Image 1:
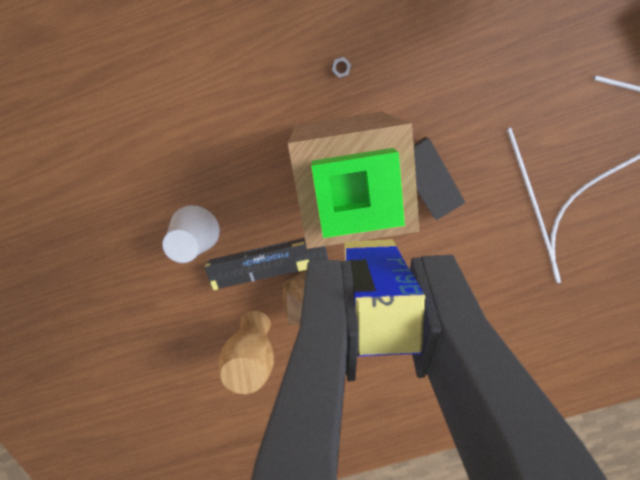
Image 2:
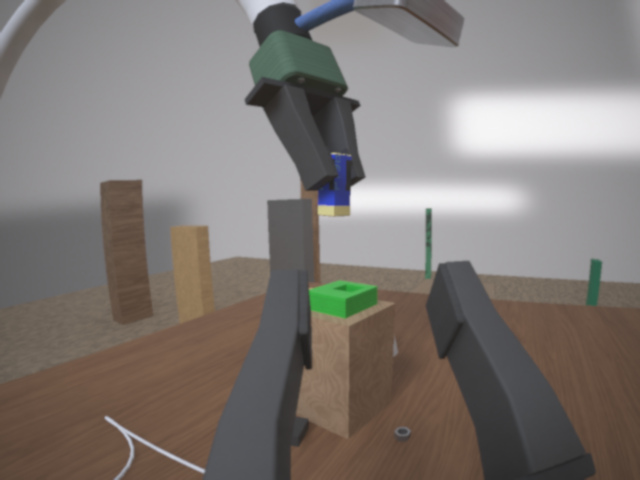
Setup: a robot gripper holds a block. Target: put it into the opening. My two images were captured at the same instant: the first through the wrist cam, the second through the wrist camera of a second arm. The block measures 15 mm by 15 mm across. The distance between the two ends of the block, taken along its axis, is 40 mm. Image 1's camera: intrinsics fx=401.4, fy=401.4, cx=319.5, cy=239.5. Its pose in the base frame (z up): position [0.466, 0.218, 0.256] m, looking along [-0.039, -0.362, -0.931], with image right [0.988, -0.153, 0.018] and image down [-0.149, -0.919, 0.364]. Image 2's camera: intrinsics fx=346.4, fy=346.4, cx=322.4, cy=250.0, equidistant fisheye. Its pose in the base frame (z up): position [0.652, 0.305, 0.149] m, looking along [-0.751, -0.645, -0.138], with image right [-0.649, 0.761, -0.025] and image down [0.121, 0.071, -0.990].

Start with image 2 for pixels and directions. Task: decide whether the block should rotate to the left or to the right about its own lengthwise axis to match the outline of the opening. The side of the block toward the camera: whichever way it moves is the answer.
right
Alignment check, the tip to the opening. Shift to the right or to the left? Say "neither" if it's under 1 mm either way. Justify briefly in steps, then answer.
Tip at (334, 215), opening at (348, 288)
Gap along the axis ≈ 47.0 mm
Pushed straight in, it lands at (335, 285)
Its miss has a component of 13.4 px to the left
Scale that way ≈ 1.51 px/mm
Offset = 13.4 / 1.51 = 8.9 mm
Answer: right
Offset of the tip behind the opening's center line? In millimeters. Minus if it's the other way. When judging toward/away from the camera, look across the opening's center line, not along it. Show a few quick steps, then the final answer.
Image 2: tip at (334, 215), opening at (348, 288)
Image 1: tip at (368, 262), opening at (350, 191)
Let g be the gap along the axis, d the offset away from image 2's camera, and s the offset to the right in image 2
s ≈ -8.9 mm
In image 2 it looks 47.1 mm out along the axis: 0.97 g + 0.25 d = 47.1
In image 1 it looks -2.0 mm across the axis (right is positive): -0.9 d - 0.44 s = -2.0
Solving: g = 46.9 mm, d = 6.6 mm
Answer: 6.6
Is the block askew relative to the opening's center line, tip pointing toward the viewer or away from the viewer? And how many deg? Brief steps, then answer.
If it were straight, the block would be seen about 88° from end-on
It's seen about 86° from end-on
Its tail end leans 88 - 86 = 2° toward the viewer, so its tip points away from the viewer
Answer: 2° away
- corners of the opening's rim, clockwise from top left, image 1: (328, 176), (367, 170), (371, 206), (334, 212)
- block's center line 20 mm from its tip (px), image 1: (377, 289)
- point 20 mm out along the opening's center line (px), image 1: (355, 205)
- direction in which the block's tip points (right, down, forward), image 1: [-0.01, -0.32, 0.95]
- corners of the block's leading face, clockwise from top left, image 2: (319, 215), (334, 214), (348, 216), (334, 216)
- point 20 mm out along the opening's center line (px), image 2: (348, 257)
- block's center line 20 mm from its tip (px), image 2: (334, 185)
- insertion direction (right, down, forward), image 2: [0.02, 0.99, 0.14]
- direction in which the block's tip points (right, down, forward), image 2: [-0.02, 0.99, 0.17]
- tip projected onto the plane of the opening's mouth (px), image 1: (354, 216)
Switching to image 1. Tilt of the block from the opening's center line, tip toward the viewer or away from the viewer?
away
